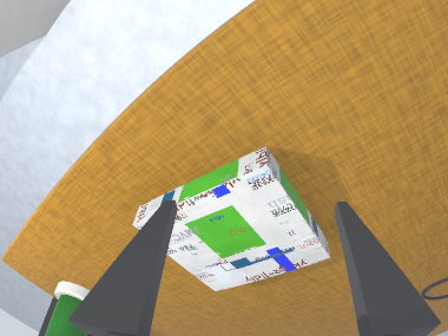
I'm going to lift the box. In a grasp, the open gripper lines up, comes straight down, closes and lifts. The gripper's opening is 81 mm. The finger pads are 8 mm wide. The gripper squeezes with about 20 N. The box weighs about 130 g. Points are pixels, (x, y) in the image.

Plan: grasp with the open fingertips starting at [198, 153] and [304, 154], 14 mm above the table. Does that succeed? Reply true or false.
false
